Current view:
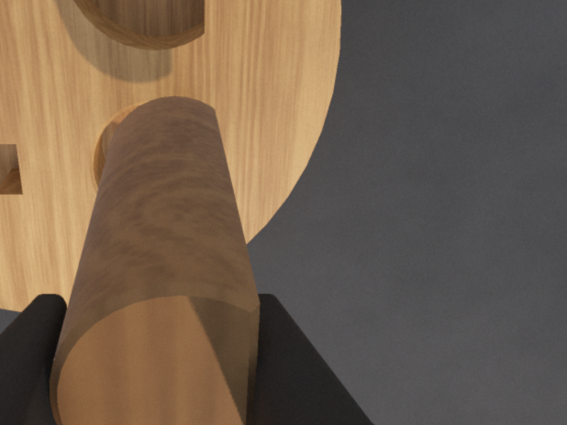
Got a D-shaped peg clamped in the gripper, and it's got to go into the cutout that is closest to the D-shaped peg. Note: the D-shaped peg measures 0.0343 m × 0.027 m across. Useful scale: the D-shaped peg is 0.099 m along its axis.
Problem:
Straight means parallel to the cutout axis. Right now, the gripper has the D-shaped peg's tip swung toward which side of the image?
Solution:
Left
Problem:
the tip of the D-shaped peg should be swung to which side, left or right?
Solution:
right
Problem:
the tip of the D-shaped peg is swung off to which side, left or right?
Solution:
left
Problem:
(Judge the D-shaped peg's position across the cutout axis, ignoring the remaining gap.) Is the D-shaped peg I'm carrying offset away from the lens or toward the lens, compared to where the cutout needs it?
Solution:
It's offset toward the lens.
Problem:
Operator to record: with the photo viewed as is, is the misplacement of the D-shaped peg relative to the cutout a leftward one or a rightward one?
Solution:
Rightward
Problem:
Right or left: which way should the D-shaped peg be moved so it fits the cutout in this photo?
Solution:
left
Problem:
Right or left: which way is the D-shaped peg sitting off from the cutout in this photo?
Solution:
right
